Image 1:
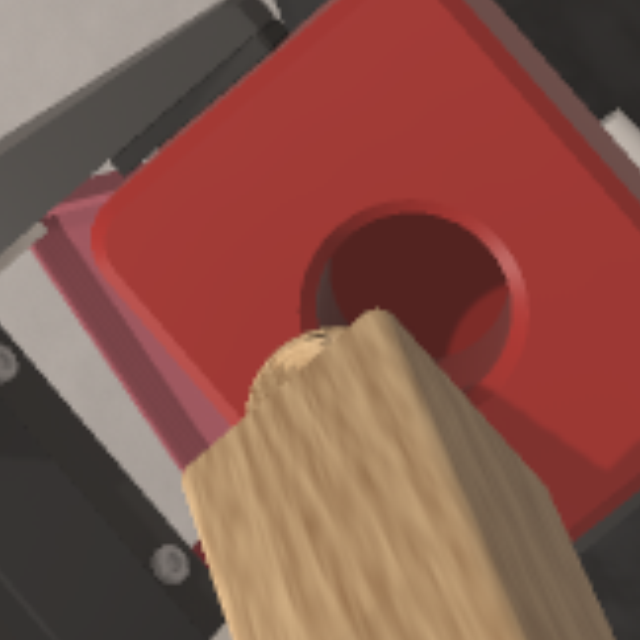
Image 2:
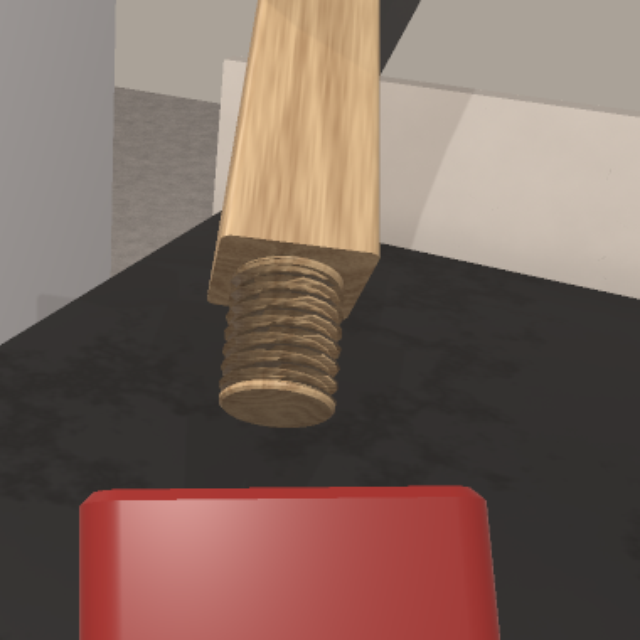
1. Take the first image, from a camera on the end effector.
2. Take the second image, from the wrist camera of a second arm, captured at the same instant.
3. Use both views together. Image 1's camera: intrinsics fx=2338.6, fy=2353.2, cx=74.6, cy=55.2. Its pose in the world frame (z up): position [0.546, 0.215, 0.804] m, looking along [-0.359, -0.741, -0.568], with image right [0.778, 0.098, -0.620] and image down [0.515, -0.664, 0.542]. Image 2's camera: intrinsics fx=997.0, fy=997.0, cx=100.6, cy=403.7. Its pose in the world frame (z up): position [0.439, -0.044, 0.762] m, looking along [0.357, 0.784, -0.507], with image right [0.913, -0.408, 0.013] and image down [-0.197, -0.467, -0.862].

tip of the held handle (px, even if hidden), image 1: (336, 414)
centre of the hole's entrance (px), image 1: (412, 312)
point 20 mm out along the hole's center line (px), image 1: (404, 364)
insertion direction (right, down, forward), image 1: [0.17, -0.10, 0.98]
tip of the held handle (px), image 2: (275, 409)
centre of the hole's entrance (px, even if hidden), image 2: (264, 507)
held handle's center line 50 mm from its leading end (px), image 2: (304, 97)
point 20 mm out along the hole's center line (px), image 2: (257, 369)
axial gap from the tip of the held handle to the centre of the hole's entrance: 12.0 mm
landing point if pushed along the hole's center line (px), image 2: (280, 498)
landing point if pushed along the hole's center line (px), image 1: (344, 380)
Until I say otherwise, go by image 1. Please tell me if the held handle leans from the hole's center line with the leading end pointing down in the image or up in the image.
up
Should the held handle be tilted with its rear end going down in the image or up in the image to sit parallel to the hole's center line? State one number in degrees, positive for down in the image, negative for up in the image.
-2
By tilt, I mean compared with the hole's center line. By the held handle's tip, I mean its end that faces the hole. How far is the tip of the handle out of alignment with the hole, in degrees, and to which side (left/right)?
10 degrees, left
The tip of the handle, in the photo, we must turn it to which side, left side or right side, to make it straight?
right
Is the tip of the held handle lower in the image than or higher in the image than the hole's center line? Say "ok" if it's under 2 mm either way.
lower
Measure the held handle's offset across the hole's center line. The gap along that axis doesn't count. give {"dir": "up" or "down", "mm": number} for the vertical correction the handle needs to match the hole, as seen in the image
{"dir": "up", "mm": 6.4}
